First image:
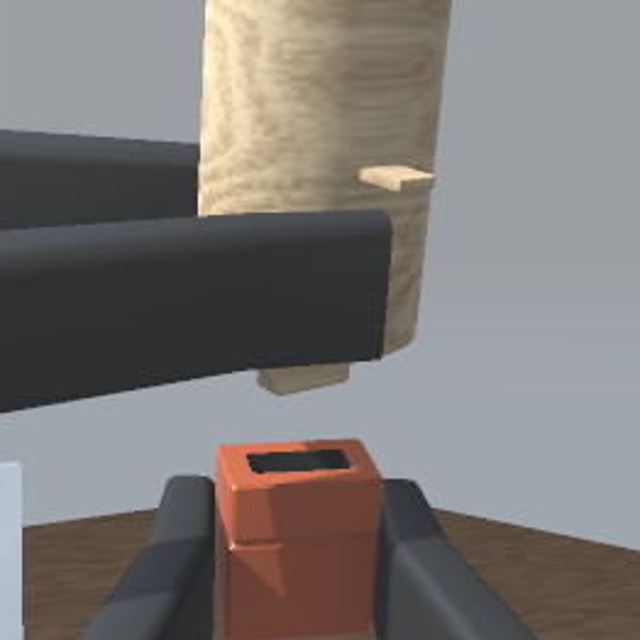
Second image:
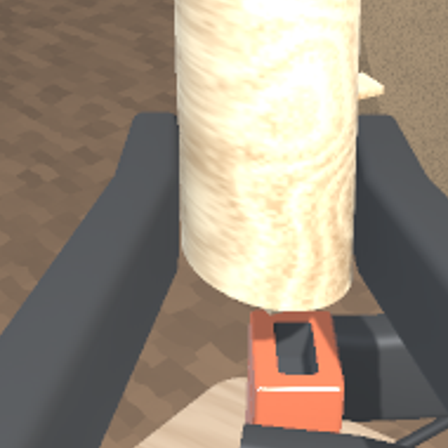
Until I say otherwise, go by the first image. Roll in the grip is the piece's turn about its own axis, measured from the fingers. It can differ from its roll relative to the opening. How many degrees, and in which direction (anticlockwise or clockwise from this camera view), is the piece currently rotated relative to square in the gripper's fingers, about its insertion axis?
26°, anticlockwise
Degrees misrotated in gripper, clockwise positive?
-26°
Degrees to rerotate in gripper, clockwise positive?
+26°
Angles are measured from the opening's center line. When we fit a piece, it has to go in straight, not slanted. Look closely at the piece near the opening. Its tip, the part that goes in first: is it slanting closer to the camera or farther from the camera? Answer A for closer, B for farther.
A
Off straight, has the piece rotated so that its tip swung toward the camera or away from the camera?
Toward the camera
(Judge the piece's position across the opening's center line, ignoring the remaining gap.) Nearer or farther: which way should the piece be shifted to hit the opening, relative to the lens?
Nearer
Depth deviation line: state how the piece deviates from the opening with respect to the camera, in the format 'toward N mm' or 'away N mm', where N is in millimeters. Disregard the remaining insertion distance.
away 4.8 mm
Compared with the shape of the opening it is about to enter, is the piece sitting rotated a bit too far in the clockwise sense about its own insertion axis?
No
